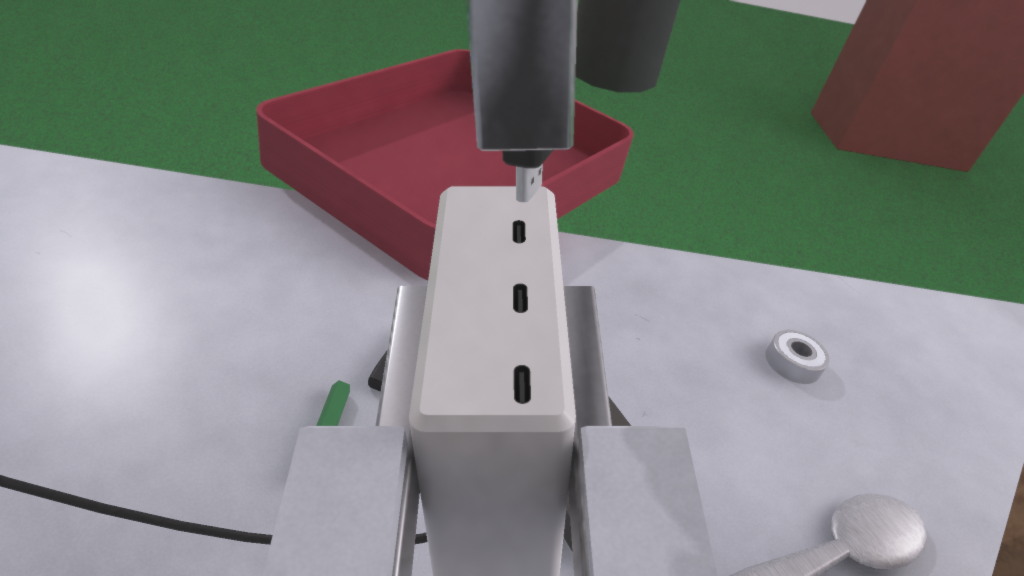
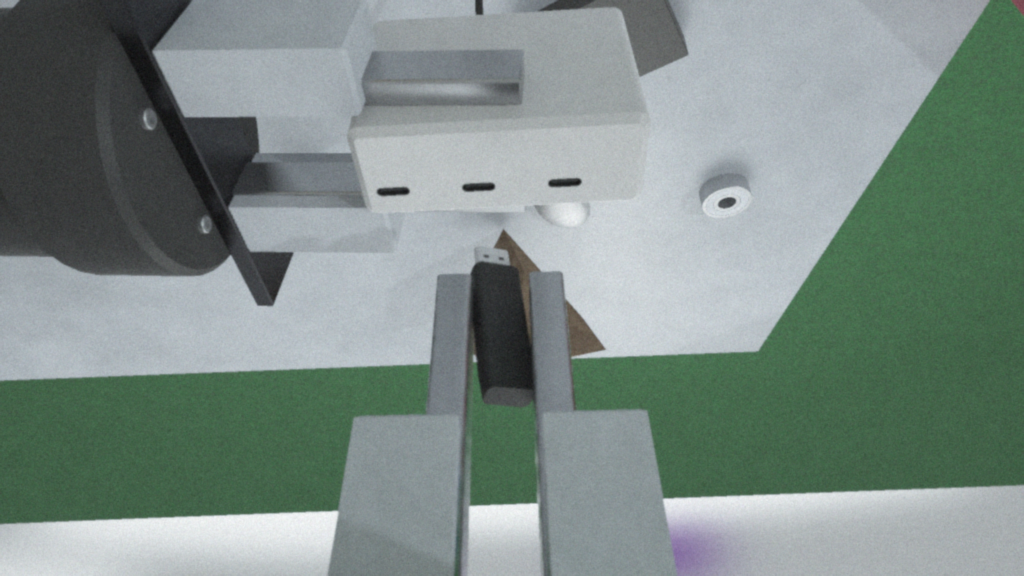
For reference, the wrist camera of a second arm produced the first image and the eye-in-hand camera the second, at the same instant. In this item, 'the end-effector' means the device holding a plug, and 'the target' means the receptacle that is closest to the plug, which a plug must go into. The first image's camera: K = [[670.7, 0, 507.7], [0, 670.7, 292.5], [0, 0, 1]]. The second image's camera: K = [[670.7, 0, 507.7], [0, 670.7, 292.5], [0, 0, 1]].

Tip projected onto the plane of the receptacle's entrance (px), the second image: x=490, y=190
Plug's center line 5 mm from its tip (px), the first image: x=529, y=166
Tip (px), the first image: x=529, y=192
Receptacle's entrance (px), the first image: x=520, y=297
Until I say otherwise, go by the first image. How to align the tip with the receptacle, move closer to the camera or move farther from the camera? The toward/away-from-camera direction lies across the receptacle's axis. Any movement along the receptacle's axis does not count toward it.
Closer
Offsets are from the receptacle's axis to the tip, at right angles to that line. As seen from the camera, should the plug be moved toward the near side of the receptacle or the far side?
near
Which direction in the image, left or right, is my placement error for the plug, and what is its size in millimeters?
Right, 1 mm
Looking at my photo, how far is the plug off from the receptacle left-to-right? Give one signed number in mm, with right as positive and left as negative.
+1 mm
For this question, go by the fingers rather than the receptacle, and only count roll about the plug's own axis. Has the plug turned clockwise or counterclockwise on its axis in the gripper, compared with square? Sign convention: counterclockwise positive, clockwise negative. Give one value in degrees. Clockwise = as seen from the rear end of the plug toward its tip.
-20
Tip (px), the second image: x=490, y=251
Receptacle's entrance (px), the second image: x=478, y=187
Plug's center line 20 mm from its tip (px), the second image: x=499, y=317
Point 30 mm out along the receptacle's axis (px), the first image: x=522, y=158
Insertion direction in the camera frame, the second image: [-0.02, -0.75, 0.66]
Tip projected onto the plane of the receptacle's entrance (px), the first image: x=526, y=287
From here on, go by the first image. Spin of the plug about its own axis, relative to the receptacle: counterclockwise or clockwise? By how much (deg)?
22° clockwise
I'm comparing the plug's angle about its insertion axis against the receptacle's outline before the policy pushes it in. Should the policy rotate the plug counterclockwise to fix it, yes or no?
Yes.
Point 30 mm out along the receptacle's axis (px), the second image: x=477, y=274
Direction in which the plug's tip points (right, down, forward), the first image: [0.00, 0.81, 0.58]
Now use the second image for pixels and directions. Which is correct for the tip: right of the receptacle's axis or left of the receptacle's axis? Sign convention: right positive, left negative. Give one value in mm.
+3
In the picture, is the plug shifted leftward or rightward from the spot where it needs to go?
It's shifted rightward.
